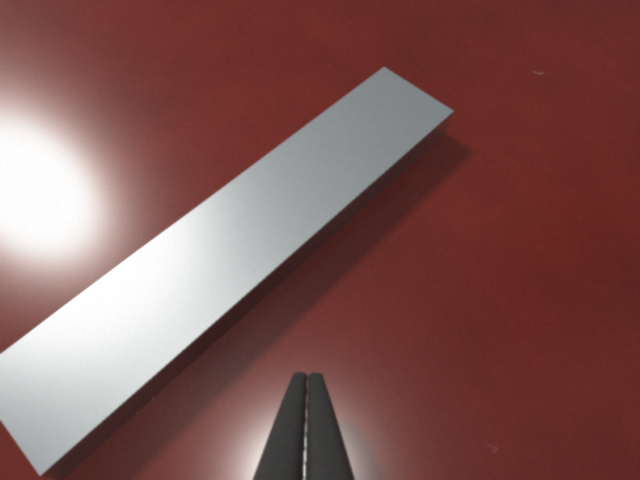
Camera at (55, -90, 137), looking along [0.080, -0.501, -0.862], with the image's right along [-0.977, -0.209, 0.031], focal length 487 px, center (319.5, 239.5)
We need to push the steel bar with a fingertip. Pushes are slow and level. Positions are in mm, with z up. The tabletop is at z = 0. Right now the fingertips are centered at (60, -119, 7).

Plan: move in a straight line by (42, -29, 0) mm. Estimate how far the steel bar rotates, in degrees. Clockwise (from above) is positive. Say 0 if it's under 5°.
16

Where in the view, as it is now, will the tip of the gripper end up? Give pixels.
(190, 265)
